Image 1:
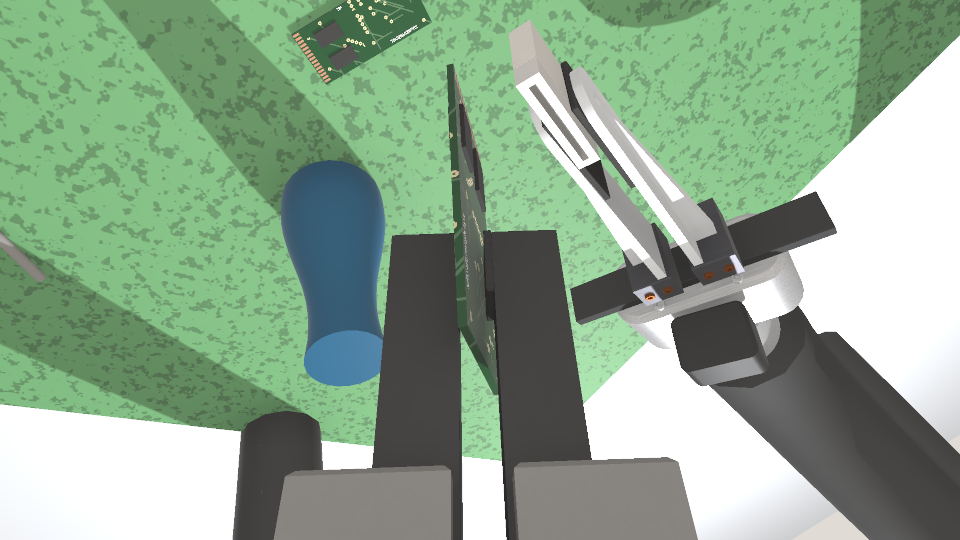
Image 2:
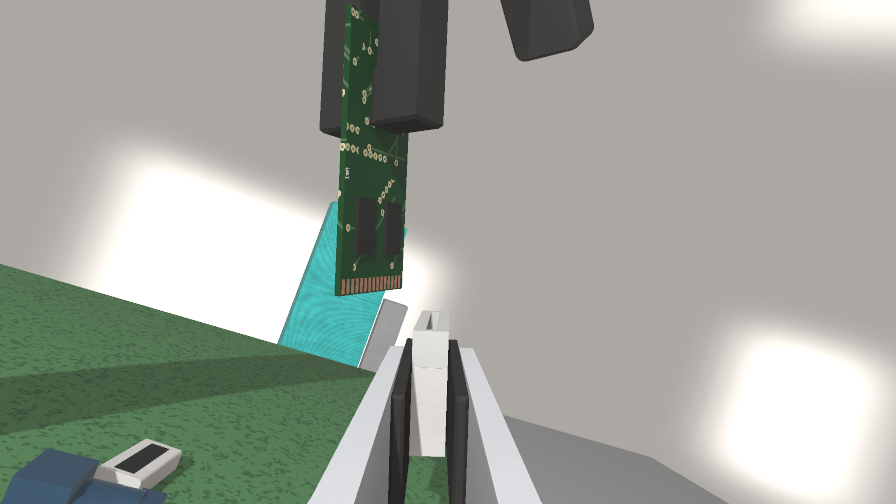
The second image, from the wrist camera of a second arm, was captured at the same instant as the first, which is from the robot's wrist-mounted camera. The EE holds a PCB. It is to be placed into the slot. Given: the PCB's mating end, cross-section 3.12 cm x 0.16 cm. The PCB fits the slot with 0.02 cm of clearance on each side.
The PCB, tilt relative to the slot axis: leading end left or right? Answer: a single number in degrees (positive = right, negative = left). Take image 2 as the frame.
-0.5
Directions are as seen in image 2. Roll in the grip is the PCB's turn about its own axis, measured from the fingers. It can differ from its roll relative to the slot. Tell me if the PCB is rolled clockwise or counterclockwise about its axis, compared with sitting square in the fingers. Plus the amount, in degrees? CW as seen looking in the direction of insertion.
11.1° counterclockwise
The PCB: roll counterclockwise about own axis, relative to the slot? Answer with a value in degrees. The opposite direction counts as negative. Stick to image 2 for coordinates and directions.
-23.0
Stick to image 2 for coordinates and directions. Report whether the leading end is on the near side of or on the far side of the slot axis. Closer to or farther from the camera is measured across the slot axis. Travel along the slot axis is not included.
far side
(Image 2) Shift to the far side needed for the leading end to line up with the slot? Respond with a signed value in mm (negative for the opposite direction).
-22.7
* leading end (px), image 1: (465, 115)
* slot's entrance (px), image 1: (561, 125)
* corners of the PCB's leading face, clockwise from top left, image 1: (446, 64), (453, 62), (480, 158), (474, 159)
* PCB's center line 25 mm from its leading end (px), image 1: (470, 186)
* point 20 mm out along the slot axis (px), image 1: (571, 177)
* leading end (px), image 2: (371, 292)
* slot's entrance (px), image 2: (433, 319)
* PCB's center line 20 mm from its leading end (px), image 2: (374, 216)
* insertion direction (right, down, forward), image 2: [-0.03, 1.00, 0.00]
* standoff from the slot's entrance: 4.1 mm
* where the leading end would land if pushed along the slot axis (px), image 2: (370, 307)
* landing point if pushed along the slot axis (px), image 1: (464, 105)
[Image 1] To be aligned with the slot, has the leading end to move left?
no
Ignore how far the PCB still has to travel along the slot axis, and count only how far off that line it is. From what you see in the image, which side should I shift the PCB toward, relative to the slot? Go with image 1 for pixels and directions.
The right
